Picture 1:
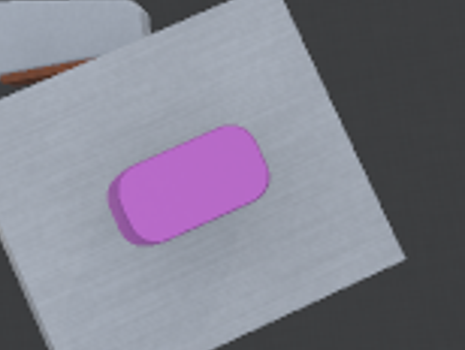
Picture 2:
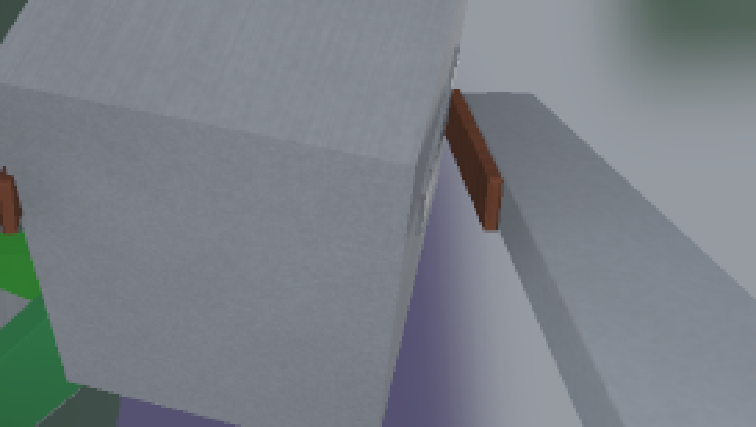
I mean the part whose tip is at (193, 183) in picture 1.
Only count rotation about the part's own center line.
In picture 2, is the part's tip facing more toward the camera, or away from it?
away

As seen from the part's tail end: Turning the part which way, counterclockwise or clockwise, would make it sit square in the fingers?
counterclockwise

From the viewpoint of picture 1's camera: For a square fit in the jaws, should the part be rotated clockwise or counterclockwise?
clockwise

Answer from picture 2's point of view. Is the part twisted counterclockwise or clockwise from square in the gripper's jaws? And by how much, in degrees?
16° clockwise

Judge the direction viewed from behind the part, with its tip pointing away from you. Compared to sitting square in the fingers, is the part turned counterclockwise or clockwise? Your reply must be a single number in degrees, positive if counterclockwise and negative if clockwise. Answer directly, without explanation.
-16
